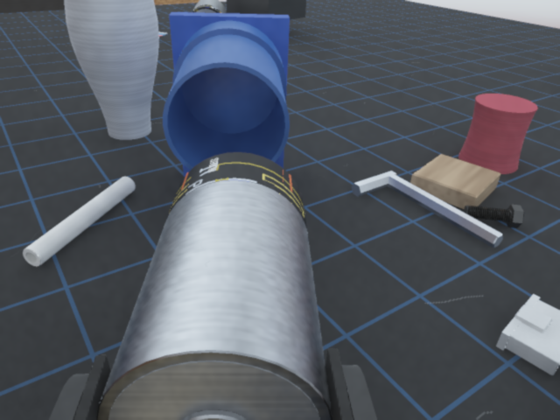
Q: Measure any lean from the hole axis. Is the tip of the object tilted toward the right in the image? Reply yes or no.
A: yes

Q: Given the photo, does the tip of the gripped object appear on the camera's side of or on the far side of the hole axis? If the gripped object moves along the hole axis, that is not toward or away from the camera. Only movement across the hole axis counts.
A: far side

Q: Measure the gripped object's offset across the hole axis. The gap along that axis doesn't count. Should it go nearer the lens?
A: Yes

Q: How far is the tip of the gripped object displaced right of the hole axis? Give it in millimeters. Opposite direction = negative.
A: 4.6

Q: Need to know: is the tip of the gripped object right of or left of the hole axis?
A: right

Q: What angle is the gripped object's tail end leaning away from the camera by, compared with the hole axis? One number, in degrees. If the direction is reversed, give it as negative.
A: -1

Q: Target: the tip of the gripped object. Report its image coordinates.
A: (239, 210)

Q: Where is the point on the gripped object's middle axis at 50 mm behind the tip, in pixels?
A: (222, 369)

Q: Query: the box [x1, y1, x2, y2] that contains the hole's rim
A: [167, 67, 284, 177]

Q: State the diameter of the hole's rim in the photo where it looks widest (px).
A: 118 px

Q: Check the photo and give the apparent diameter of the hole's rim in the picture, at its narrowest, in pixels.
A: 109 px

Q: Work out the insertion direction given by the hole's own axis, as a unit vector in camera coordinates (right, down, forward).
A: [-0.07, -0.54, 0.84]

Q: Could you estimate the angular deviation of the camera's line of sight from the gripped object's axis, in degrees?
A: 31°

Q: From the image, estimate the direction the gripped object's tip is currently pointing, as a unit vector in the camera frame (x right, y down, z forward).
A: [-0.02, -0.51, 0.86]

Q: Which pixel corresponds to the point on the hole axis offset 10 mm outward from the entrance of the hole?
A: (225, 140)

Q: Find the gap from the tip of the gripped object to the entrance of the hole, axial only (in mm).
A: 28.7 mm

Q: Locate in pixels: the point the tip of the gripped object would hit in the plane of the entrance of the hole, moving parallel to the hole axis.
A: (240, 161)

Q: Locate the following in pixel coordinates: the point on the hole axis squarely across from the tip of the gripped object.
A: (223, 171)

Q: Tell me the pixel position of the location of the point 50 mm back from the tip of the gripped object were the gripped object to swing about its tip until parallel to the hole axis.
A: (236, 374)
